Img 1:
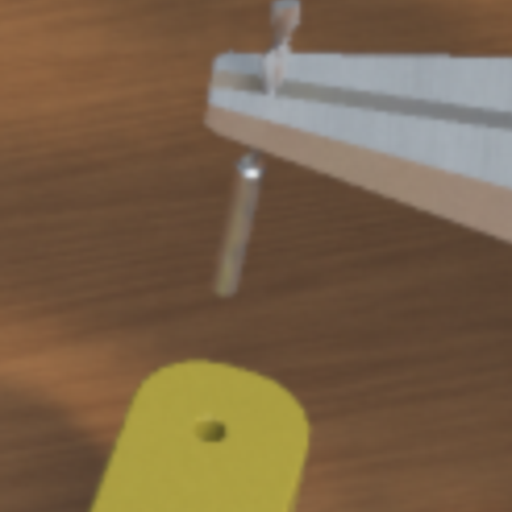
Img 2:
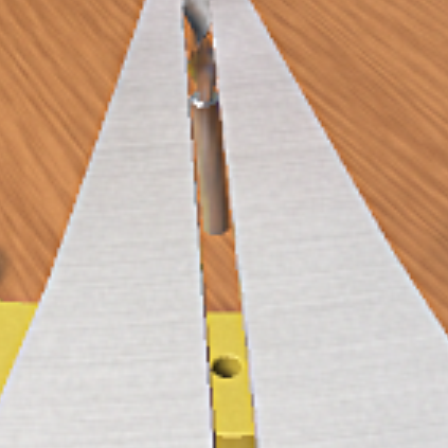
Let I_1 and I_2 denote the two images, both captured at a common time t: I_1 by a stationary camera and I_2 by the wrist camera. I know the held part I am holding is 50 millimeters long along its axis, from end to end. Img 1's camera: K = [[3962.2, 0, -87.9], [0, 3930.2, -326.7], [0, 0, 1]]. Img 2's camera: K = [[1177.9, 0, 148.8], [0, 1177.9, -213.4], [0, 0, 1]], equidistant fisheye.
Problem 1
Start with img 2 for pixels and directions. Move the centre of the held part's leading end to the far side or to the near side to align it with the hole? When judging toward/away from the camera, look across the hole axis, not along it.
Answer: near side

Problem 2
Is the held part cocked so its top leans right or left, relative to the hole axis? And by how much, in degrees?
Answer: left, 1.5°
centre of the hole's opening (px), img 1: (210, 429)
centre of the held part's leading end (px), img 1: (222, 287)
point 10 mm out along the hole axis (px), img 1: (218, 376)
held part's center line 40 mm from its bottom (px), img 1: (273, 62)
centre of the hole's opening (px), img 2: (226, 366)
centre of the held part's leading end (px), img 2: (217, 228)
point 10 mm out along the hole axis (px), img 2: (224, 319)
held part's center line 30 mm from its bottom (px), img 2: (200, 44)
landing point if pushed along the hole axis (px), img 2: (223, 359)
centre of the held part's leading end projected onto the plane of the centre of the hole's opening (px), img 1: (199, 429)
